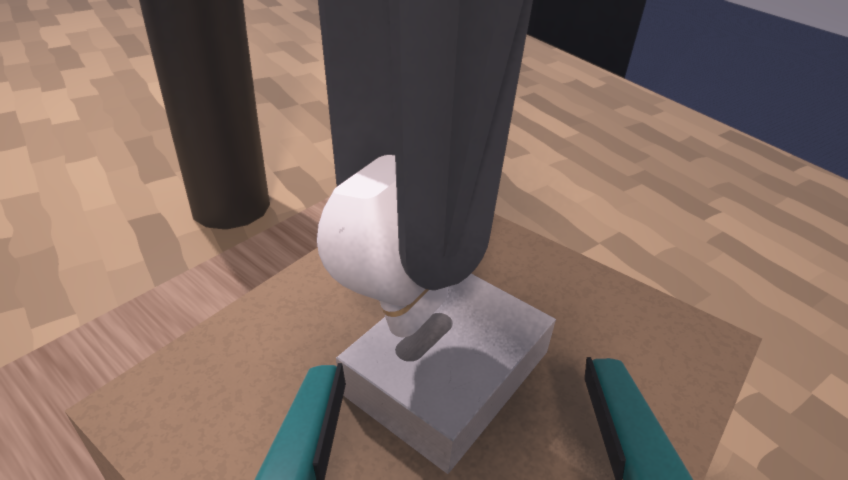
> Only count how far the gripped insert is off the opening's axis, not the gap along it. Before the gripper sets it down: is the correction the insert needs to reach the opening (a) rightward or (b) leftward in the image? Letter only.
a
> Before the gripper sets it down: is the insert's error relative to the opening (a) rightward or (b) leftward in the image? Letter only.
b
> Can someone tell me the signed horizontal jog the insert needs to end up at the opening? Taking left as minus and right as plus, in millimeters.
+1.5 mm
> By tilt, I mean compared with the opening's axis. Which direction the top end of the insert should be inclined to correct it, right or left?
It should be inclined to the right.
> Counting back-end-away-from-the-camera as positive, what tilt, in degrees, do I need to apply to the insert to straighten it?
-6 degrees
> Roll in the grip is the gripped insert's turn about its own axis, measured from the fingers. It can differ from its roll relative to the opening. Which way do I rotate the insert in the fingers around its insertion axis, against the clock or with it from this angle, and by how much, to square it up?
With the clock, 21°
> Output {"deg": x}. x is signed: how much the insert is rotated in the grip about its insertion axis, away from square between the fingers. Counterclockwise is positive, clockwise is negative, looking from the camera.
{"deg": 21}
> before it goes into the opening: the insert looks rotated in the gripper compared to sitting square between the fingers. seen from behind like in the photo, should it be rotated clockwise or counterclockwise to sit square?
clockwise
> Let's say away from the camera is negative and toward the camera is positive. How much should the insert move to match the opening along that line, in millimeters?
-2.1 mm
